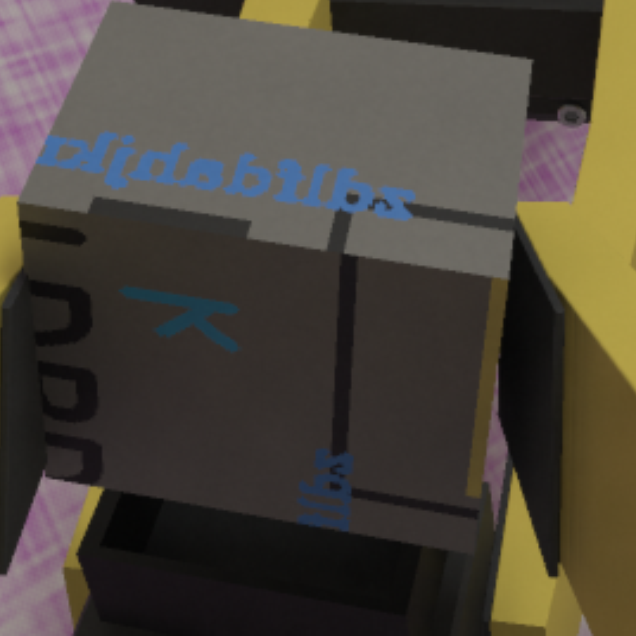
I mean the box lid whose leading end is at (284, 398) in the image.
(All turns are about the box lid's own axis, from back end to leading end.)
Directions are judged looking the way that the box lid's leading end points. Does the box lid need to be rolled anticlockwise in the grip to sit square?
yes

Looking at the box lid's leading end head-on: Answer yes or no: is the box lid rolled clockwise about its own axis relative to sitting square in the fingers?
no

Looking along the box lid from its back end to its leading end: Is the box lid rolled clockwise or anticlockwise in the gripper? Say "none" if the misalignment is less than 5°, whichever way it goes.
clockwise

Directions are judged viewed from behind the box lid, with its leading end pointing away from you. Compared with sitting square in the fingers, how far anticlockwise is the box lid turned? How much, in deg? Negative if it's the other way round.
-11
